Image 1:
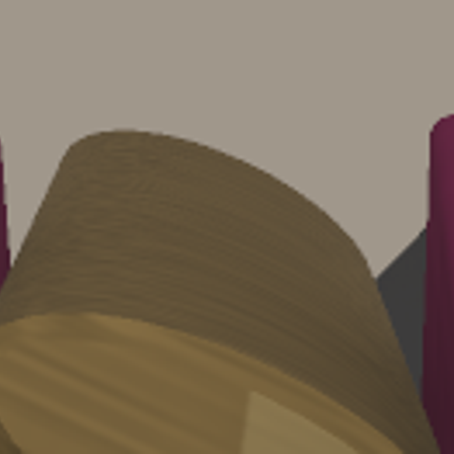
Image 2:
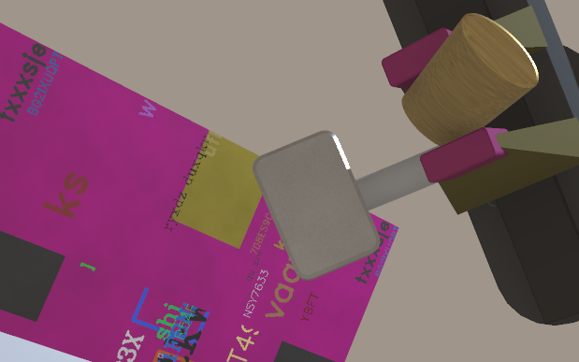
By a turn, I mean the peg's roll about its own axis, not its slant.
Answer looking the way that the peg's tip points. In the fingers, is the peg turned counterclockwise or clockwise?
Clockwise
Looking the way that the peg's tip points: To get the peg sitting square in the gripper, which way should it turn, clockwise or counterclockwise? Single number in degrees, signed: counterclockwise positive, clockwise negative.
26
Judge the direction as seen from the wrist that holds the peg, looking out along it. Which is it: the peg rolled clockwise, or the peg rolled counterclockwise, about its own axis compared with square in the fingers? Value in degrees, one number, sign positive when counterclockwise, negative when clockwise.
-26
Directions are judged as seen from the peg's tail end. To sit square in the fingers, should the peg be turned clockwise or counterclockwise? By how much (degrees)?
26° counterclockwise
